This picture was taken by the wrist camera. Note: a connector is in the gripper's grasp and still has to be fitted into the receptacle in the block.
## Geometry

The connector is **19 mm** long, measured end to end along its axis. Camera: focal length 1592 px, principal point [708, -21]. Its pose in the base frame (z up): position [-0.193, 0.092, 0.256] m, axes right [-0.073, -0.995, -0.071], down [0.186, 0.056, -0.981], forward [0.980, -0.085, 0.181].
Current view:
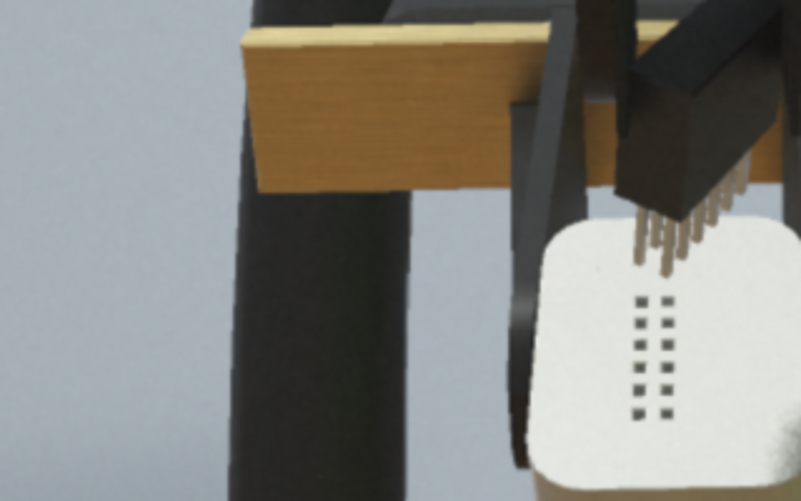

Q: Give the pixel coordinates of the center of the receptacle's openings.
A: [654, 355]

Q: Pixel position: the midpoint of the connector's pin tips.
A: [691, 226]

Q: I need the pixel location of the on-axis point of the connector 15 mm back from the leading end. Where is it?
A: [705, 78]

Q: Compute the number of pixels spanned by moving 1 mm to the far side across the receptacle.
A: 8.8

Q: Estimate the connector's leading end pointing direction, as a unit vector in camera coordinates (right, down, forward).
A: [-0.08, 0.85, 0.51]

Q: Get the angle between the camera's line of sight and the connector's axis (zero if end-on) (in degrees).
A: 50°

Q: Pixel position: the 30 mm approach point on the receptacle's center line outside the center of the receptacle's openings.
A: [641, 121]

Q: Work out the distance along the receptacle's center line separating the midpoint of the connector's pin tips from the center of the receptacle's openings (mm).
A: 19.8 mm

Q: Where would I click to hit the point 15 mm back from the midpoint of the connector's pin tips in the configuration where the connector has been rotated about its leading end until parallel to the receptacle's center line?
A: [687, 95]

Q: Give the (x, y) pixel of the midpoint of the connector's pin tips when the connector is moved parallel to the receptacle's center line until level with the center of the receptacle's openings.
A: [695, 373]

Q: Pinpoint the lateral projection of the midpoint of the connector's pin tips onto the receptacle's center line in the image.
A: [646, 208]

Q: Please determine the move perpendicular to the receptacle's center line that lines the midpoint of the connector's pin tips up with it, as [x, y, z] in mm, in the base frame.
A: [1.6, 3.6, 1.8]

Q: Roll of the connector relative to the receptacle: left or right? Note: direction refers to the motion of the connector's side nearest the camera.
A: Left

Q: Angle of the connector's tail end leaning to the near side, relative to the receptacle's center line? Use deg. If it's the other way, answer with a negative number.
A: -8

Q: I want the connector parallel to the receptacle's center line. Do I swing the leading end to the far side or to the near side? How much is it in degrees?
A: Far side, 8°

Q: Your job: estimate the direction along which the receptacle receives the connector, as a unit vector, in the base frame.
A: [0.76, -0.02, -0.65]

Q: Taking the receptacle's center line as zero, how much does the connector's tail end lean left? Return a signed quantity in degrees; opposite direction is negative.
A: -6

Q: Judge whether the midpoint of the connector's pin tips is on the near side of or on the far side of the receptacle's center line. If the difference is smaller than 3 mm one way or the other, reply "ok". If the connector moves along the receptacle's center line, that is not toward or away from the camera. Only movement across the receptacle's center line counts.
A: ok

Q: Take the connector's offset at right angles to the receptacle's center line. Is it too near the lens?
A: Yes

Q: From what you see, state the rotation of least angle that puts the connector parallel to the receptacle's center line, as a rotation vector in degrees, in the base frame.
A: [-4, -7, -5]
